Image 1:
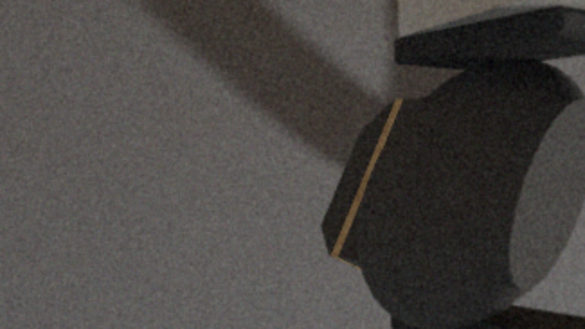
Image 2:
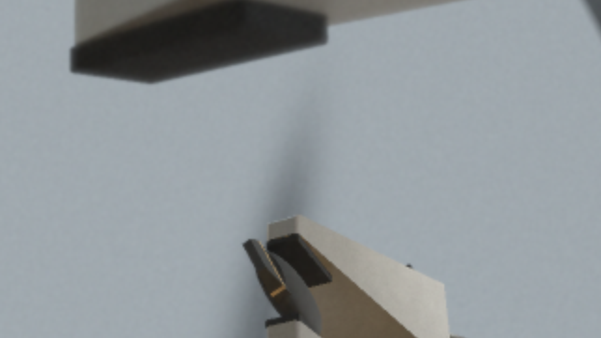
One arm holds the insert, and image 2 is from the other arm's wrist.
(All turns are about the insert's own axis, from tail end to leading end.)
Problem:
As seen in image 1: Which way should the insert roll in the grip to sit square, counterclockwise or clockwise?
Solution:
counterclockwise

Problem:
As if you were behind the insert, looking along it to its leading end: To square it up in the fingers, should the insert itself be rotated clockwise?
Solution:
no
